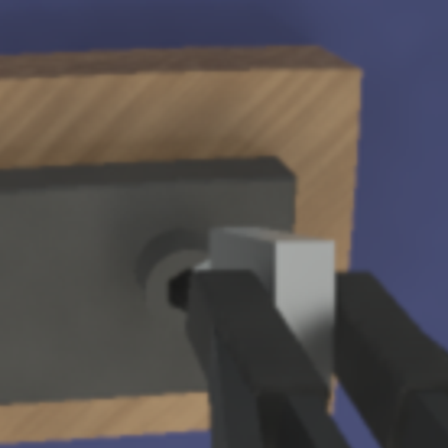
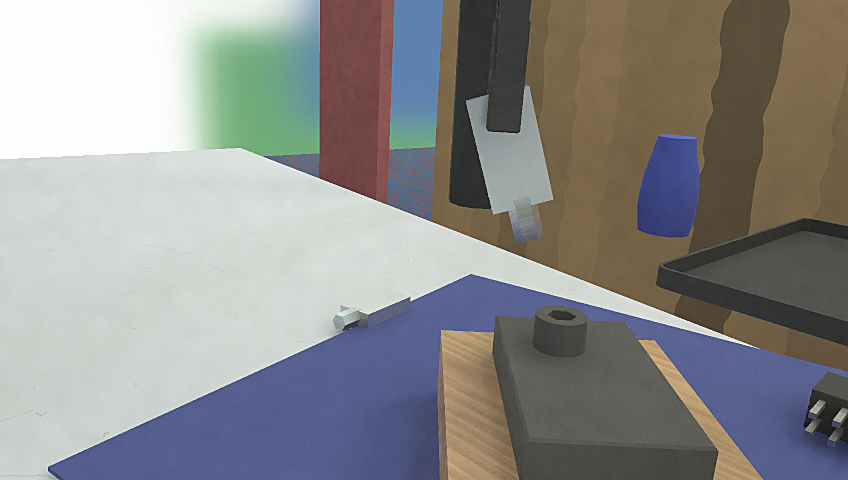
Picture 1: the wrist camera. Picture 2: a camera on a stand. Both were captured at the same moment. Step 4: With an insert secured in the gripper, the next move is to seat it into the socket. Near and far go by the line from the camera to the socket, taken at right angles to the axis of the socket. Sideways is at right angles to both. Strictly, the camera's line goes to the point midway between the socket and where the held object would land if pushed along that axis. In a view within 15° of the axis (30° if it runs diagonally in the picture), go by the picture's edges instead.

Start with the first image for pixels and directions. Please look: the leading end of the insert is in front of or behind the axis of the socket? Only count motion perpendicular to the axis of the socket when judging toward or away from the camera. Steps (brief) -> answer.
The first image: leading end at (217, 281), socket at (188, 290)
The second image: leading end at (529, 237), socket at (561, 315)
Let g be the gap along the axis, d the offset away from the first image's camera, and s the offset to the right in the first image
s ≈ 5.4 mm
In the first image it looks 0.9 mm out along the axis: 0.45 g + 0.89 d - 0.03 s = 0.9
In the second image it looks 23.3 mm out along the axis: 0.93 g + 0.24 d + 0.27 s = 23.3
Solving: g = 26.7 mm, d = -12.3 mm
Answer: in front
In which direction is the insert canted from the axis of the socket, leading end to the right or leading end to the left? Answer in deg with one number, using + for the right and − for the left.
-8
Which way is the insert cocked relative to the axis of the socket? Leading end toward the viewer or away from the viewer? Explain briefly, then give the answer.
Leading end at (217, 281)
30 mm back along its center line: (266, 303)
If it were straight, that would be at (264, 365)
The difference has a component of 48.7 px toward the viewer
At about 6.11 px/mm, that's 48.7 / 6.11 = 8.0 mm
Its back end leans asin(8.0 / 30) = 15° that way, so its leading end points away from the viewer
Answer: away
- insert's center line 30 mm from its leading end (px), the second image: (508, 147)
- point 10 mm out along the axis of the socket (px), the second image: (564, 286)
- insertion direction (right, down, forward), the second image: [-0.05, 0.96, 0.28]
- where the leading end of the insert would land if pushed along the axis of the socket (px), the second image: (522, 314)
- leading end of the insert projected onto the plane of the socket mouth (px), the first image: (185, 227)
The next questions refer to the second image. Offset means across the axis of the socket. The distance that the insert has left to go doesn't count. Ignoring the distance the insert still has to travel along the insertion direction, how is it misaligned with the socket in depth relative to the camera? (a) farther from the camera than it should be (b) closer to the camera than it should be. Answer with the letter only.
b
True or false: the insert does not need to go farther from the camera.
False
